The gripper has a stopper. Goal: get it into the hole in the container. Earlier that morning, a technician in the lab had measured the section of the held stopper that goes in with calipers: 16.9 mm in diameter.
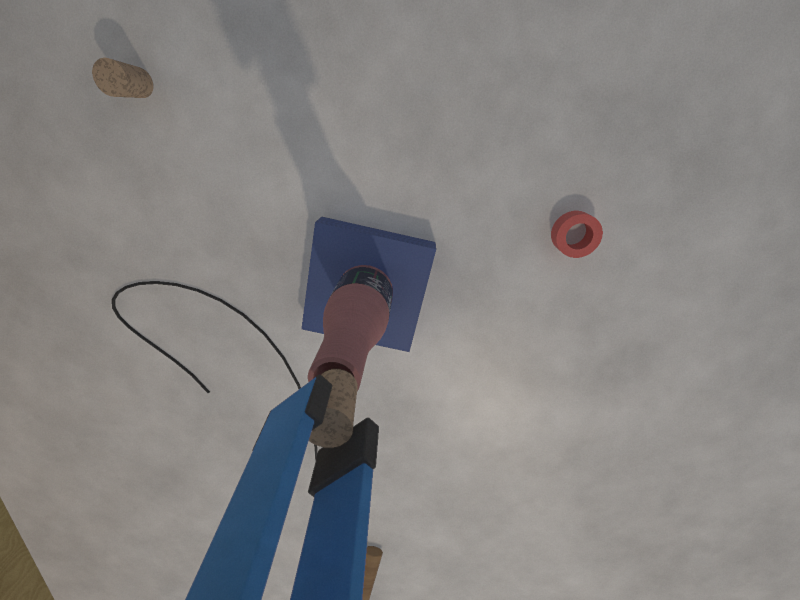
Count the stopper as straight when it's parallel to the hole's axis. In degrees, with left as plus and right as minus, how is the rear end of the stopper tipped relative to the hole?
-3°

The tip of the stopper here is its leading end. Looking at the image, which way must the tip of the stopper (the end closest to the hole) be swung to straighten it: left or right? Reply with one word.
right

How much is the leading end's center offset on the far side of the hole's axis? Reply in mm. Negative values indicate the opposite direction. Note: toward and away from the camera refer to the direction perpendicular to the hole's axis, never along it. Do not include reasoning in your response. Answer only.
-2.6

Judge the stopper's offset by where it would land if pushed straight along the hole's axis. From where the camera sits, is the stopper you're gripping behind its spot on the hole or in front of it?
In front

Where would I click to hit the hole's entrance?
[334, 379]

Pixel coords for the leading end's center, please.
[337, 385]

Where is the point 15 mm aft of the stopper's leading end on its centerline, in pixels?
[330, 412]

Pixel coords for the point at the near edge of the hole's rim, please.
[339, 363]

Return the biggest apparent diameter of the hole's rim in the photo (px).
42

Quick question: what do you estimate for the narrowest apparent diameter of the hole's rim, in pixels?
34

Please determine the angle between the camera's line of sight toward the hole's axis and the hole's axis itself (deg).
38

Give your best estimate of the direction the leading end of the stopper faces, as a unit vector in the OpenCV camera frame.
[0.00, -0.41, 0.91]

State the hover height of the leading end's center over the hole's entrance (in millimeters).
6.4

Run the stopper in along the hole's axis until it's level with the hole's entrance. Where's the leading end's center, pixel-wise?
[340, 376]
